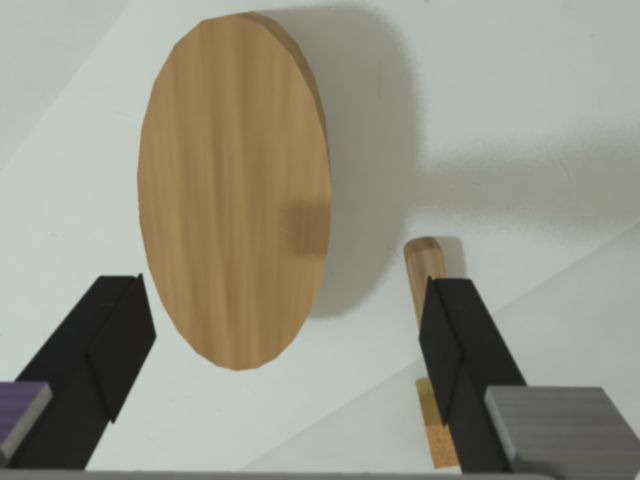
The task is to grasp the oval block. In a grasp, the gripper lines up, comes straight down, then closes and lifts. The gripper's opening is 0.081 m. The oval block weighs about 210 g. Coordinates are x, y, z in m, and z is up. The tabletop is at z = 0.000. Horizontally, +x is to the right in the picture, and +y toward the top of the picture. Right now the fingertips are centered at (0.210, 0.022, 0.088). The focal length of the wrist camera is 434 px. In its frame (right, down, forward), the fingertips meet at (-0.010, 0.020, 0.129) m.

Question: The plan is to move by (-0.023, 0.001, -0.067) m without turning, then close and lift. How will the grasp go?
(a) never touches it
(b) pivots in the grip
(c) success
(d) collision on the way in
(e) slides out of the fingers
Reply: c

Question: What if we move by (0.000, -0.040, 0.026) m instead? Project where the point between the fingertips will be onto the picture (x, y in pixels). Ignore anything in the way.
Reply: (285, 473)

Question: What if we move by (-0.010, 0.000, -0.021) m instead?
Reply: (261, 268)

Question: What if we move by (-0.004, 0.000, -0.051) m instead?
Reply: (286, 228)
